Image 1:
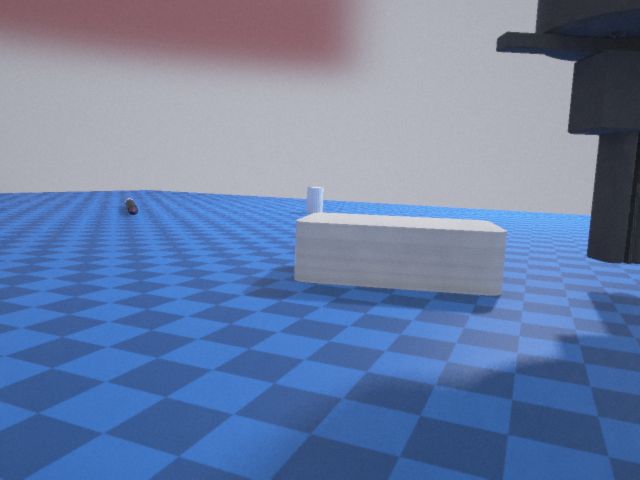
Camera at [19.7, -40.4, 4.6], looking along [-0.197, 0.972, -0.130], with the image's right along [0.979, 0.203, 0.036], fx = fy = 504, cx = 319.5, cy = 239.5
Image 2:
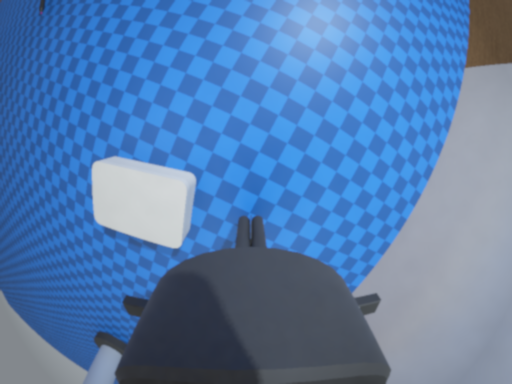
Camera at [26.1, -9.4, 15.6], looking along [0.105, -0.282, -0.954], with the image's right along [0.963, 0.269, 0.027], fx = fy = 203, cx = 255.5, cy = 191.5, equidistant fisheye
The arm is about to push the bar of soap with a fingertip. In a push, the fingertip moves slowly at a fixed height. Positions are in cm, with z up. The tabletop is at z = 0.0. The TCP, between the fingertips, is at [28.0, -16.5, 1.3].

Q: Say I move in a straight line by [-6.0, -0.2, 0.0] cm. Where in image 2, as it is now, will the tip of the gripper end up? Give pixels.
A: [177, 209]

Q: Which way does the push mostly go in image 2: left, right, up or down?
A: left

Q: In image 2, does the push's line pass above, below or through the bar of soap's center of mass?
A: Through it

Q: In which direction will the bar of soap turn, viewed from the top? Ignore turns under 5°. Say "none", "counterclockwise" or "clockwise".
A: none
